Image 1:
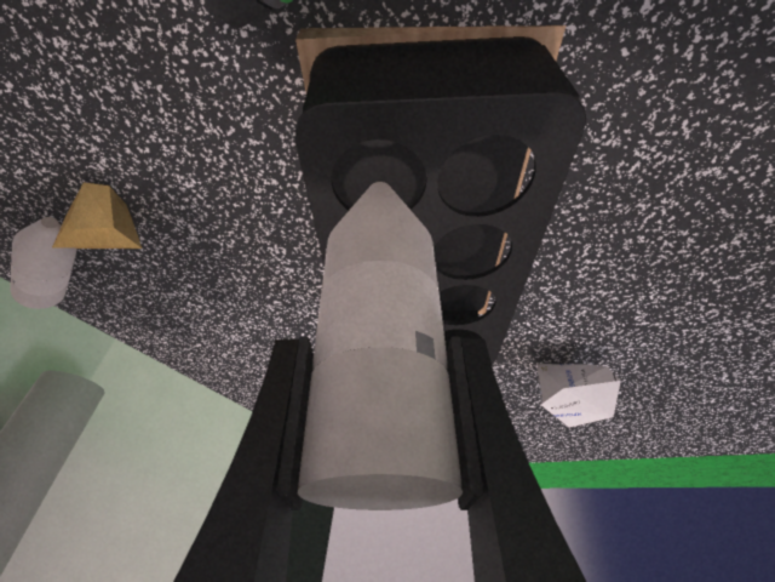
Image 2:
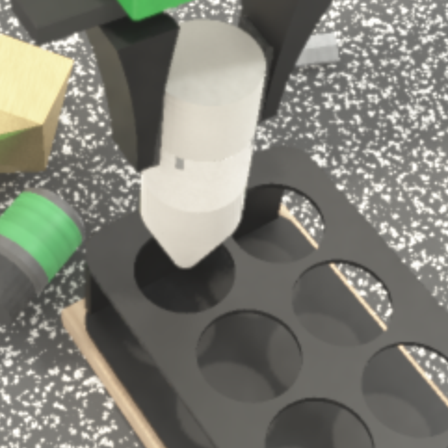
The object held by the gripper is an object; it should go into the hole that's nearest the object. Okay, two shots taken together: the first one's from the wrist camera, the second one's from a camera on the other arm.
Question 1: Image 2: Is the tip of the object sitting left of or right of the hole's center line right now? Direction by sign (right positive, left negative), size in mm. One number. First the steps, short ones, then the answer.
Leading end at [185, 257], hole at [184, 269]
Gap along the axis ≈ 4.9 mm
Pushed straight in, it lands at [184, 267]
Its miss has a component of 0.8 px left
Scale that way ≈ 3.52 px/mm
Offset = 0.8 / 3.52 = 0.2 mm
Answer: -0.2

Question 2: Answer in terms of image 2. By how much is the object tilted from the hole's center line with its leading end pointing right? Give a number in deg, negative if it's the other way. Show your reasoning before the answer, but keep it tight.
Leading end at [185, 257]
50 mm back along its center line: [197, 145]
If it were straight, that would be at [197, 145]
The difference has a component of 0.3 px right
At about 4.02 px/mm, that's 0.3 / 4.02 = 0.1 mm
Its back end leans asin(0.1 / 50) = 0° that way
Answer: 0

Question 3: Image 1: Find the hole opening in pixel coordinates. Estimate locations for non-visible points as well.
[378, 183]

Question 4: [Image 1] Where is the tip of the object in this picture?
[380, 191]

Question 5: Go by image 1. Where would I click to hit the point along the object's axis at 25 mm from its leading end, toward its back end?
[380, 252]

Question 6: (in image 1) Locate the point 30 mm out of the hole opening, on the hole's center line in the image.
[378, 255]

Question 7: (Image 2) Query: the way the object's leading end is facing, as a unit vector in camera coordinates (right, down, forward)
[-0.12, 0.61, 0.78]

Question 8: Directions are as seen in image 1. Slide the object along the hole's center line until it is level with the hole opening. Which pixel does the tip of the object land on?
[380, 181]
